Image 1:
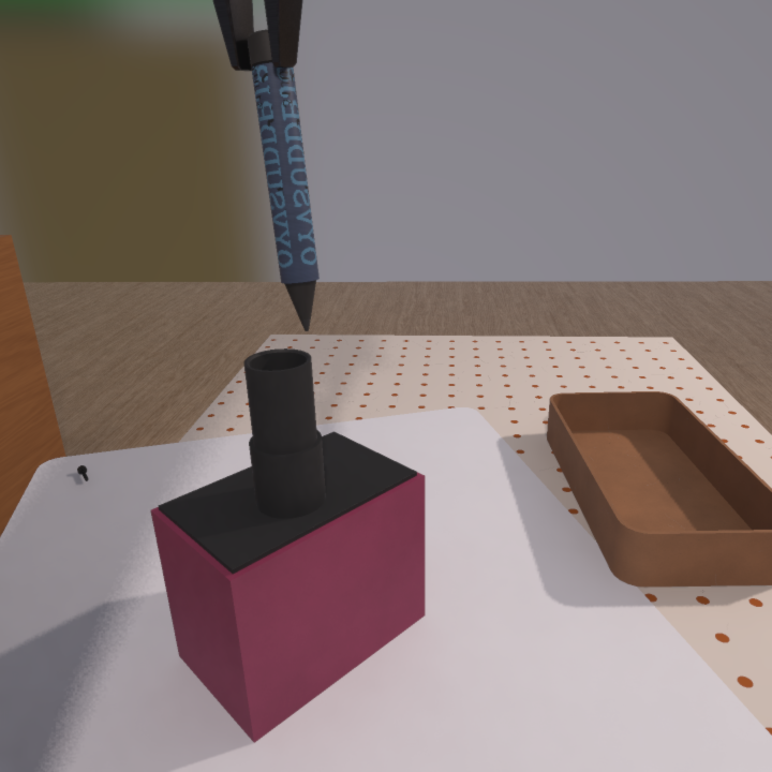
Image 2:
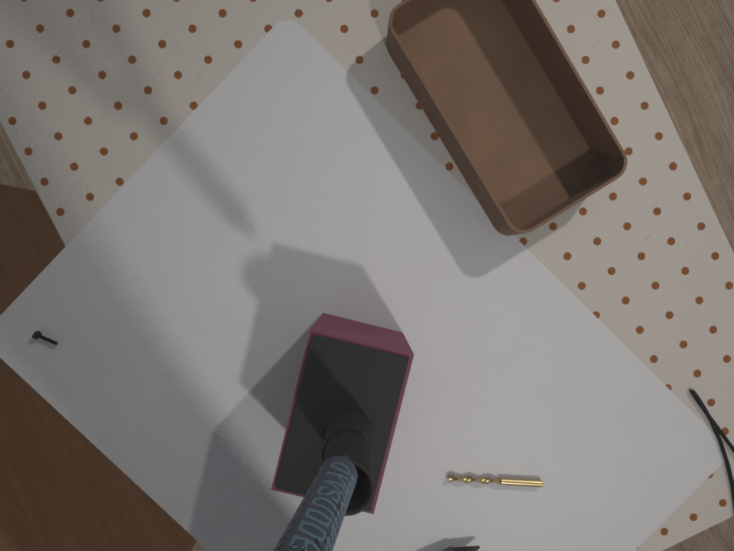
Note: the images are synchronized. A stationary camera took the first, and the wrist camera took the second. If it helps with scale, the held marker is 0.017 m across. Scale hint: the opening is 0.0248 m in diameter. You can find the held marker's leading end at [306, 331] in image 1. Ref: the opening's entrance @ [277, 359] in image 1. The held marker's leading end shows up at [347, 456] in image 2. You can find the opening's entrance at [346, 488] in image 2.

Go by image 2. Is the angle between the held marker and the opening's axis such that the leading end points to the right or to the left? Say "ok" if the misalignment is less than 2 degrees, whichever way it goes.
Right
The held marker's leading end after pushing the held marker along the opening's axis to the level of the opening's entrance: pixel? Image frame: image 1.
[308, 346]
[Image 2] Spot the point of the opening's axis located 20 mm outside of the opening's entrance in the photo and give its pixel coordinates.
[344, 510]
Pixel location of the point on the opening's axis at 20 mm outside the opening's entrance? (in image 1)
[273, 315]
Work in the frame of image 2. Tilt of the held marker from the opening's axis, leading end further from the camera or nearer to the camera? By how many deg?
Further, 3 degrees
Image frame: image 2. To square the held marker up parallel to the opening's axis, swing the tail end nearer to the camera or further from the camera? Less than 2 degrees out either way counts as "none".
Further
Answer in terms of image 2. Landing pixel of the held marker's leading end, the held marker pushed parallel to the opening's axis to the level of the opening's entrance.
[347, 450]
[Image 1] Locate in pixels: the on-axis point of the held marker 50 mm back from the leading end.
[292, 217]
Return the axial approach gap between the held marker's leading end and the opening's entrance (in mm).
7 mm
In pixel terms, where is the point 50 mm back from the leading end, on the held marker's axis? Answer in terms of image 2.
[325, 503]
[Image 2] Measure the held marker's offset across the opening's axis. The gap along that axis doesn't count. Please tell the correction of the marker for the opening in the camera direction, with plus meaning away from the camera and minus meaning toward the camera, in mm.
+20 mm
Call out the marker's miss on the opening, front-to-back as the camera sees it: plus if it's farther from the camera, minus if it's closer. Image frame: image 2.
-20 mm
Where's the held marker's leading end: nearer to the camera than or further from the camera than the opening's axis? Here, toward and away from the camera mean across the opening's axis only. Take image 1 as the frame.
Further
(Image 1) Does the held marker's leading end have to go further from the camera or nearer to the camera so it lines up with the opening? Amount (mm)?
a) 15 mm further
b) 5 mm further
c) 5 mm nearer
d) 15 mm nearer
d
